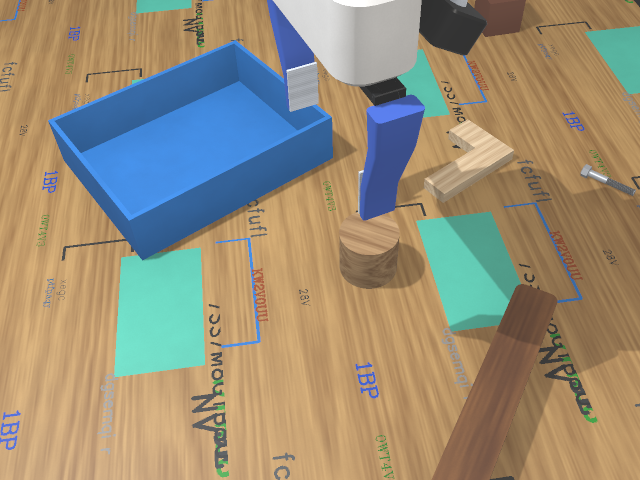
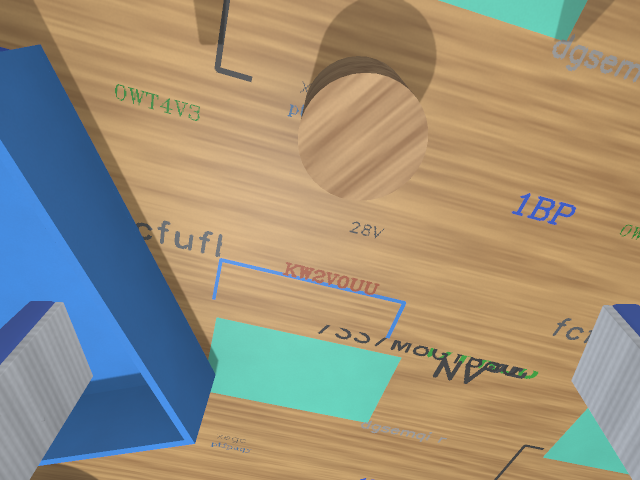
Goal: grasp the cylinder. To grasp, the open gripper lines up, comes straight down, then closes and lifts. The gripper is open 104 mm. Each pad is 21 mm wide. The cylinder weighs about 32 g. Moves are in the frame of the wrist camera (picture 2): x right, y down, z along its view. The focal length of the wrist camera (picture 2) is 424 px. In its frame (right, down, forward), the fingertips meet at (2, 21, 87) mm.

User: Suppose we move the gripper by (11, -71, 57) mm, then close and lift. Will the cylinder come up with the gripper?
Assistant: Yes
